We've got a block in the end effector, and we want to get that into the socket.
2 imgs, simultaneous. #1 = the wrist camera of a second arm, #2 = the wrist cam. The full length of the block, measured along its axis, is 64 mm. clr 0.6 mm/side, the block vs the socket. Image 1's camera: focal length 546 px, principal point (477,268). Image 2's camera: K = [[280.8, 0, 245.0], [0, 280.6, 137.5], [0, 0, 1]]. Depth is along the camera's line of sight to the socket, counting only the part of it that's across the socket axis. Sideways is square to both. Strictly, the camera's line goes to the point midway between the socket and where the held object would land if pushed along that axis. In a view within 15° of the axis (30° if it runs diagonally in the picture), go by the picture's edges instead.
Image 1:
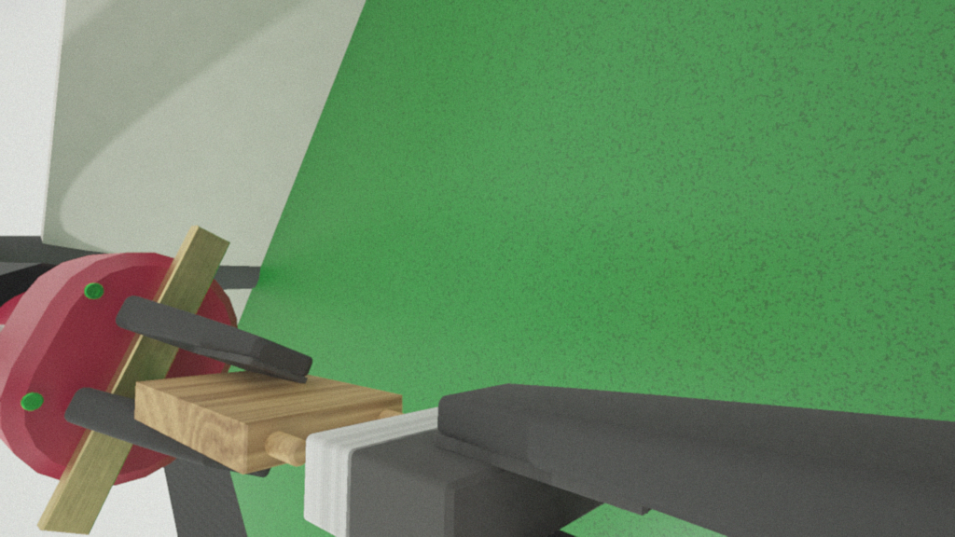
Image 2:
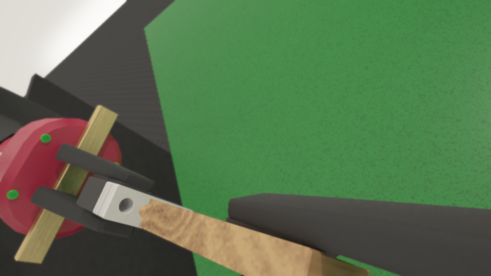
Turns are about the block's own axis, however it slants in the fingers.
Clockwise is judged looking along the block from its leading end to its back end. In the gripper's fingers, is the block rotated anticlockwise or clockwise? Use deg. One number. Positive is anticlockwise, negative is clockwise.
23
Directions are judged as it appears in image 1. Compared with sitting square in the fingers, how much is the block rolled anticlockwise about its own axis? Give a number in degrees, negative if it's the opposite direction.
23
